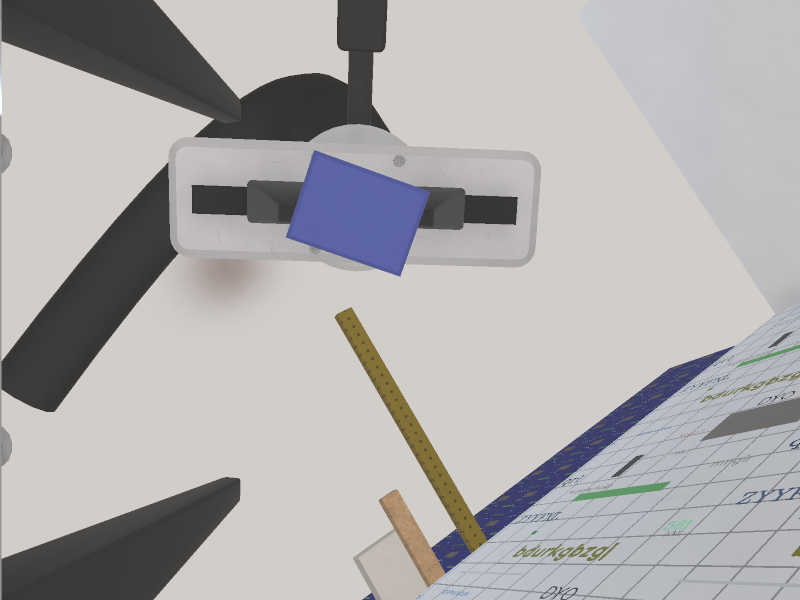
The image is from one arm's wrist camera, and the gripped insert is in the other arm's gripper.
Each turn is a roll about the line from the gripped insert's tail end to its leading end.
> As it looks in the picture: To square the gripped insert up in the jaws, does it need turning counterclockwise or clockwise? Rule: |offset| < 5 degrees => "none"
Counterclockwise

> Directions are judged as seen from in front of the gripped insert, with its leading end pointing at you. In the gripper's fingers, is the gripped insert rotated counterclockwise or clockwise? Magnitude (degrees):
Clockwise, 17.4 degrees
